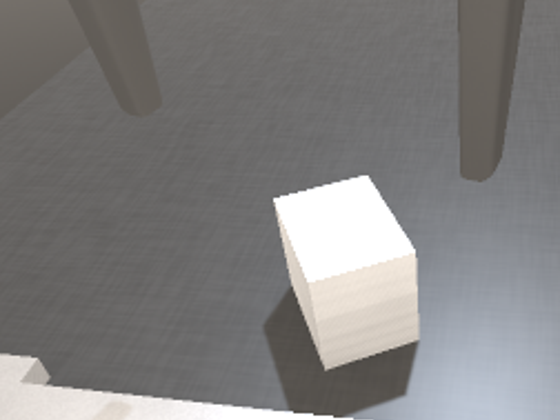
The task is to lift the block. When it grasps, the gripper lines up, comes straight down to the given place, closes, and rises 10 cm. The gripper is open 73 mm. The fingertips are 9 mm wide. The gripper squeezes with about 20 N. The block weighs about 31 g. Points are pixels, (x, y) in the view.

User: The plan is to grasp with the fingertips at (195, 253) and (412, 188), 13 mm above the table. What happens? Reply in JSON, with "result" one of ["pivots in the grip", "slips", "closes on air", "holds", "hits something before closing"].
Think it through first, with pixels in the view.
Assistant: Way in: clear.
Between the pads: nothing. They close 8 mm to the side of it.
Answer: {"result": "closes on air"}
